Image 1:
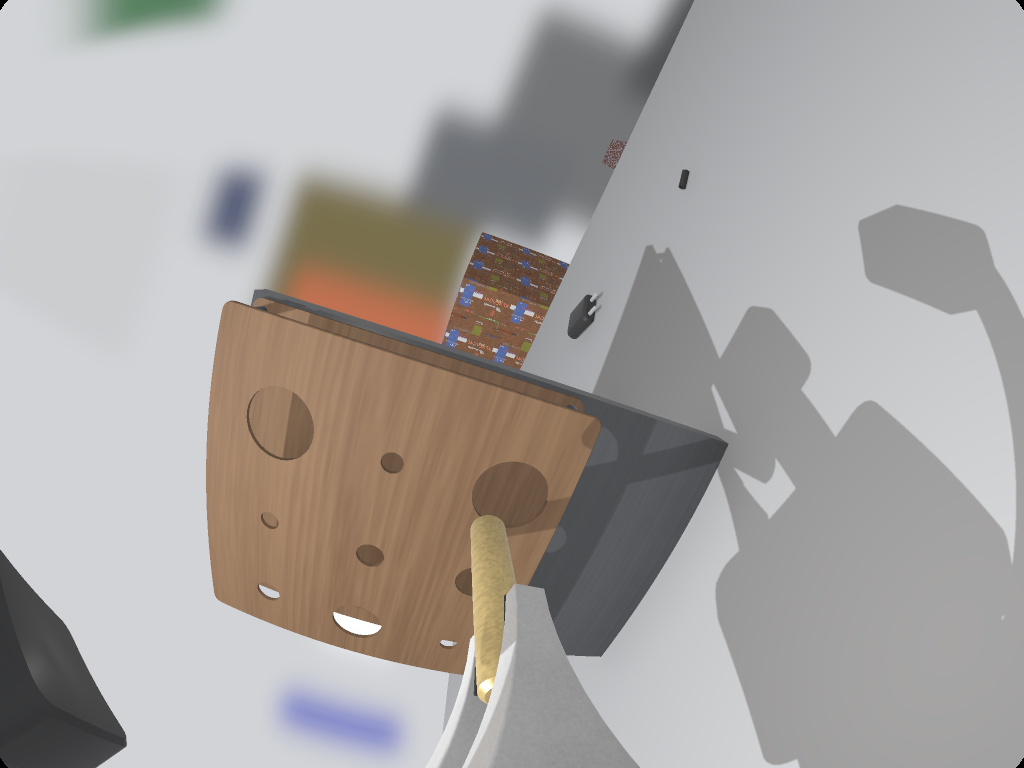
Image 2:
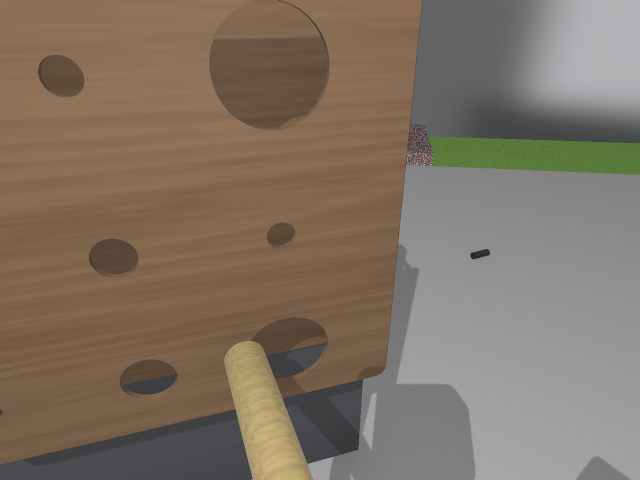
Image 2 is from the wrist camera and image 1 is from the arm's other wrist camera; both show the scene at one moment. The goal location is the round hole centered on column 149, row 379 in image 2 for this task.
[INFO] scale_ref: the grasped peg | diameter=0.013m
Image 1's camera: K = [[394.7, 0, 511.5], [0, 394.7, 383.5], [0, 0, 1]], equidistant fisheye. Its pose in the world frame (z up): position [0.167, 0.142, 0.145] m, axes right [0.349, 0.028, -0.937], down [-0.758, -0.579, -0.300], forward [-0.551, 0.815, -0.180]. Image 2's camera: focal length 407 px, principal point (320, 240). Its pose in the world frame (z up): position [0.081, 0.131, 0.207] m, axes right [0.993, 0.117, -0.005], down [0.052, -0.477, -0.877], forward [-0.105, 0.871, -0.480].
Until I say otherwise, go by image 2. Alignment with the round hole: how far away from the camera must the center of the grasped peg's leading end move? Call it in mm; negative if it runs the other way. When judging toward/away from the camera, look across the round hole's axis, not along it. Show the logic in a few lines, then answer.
Image 2: tip at (243, 354), round hole at (149, 379)
Image 1: tip at (487, 528), round hole at (475, 582)
Let g be the gap along the axis, d the offset away from image 2's camera, and s the offset to the right in image 2
s ≈ 29.1 mm
In image 2 it looks -7.0 mm out along the axis: 0.71 g + 0.7 d - 0.1 s = -7.0
In image 1 it looks 5.7 mm across the axis (right is positive): 0.9 d + 0.43 s = 5.7
Solving: g = 1.7 mm, d = -7.6 mm
=> 7.6

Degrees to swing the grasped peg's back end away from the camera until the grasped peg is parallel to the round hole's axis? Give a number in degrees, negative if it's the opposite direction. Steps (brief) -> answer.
Tip at (243, 354)
30 mm back along its center line: (266, 428)
If it were straight, that would be at (257, 434)
The difference has a component of 3.3 px toward the camera
At about 2.58 px/mm, that's 3.3 / 2.58 = 1.3 mm
Its back end leans asin(1.3 / 30) = 2° that way, so its tip points away from the camera
=> 2

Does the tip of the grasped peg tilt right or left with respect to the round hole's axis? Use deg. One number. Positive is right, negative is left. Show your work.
Tip at (243, 354)
30 mm back along its center line: (266, 428)
If it were straight, that would be at (257, 434)
The difference has a component of 9.5 px right
At about 3.84 px/mm, that's 9.5 / 3.84 = 2.5 mm
Its back end leans asin(2.5 / 30) = 5° that way, so its tip points left
=> -5
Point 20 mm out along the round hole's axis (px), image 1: (477, 616)
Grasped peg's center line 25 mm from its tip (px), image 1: (491, 565)
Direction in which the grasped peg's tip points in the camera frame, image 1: [-0.11, -0.15, 0.98]
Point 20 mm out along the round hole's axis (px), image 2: (143, 434)
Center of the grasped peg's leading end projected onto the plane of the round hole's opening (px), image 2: (242, 350)
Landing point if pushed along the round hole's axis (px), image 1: (487, 525)
